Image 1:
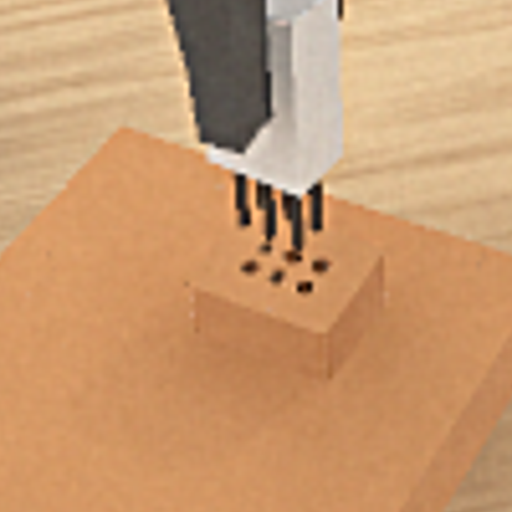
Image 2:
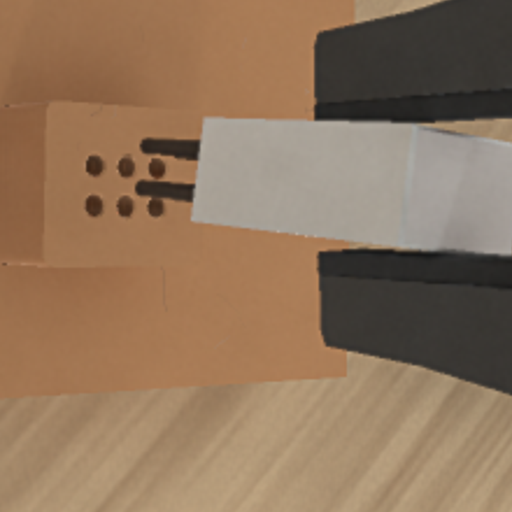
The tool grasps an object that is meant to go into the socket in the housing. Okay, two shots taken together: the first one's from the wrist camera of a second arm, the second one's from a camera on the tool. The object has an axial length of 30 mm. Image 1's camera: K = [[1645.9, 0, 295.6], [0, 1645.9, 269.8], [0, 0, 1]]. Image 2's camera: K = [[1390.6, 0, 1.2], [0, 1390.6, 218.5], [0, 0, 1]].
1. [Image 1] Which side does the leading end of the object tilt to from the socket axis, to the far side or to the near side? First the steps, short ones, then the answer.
If it were straight, the object would be seen about 46° from end-on
It's seen about 49° from end-on
Its tail end leans 49 - 46 = 3° to the far side, so its leading end points to the near side
=> near side

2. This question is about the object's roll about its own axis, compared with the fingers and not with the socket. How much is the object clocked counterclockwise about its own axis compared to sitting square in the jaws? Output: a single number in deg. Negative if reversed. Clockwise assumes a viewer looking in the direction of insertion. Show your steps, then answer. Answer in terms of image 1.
Across its leading end, its midline runs from (250, 213) to (311, 238)
Square in the fingers, that would run from (247, 216) to (313, 235)
So it's rolled about 8° clockwise
=> -8

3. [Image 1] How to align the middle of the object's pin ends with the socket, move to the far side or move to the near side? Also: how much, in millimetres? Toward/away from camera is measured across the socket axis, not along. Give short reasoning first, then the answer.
Image 1: leading end at (280, 225), socket at (285, 266)
Image 2: leading end at (176, 171), socket at (127, 186)
Let g be the gap along the axis, d the offset away from image 1's camera, and s the offset to the right in image 1
s ≈ -0.1 mm
In image 1 it looks 4.3 mm out along the axis: 0.7 g + 0.71 d = 4.3
In image 2 it looks -1.2 mm across the axis (down is positive): 0.85 d + 0.53 s = -1.2
Solving: g = 7.5 mm, d = -1.3 mm
=> 1.3 mm to the far side

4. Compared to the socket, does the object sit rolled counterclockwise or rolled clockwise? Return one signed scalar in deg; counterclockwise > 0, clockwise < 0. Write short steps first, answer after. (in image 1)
Across its leading end, its midline runs from (250, 213) to (311, 238)
Matched to the socket, that would run from (248, 215) to (312, 236)
So it's rolled about 5° clockwise
=> -5

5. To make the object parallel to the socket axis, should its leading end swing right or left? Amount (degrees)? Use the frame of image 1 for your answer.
2° right
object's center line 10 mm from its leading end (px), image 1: (275, 152)
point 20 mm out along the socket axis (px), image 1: (270, 129)
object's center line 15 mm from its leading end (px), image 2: (304, 181)
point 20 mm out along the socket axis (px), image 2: (286, 185)
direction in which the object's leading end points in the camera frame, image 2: [-0.54, -0.08, 0.84]
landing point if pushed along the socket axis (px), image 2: (121, 172)
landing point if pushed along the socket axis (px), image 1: (285, 275)
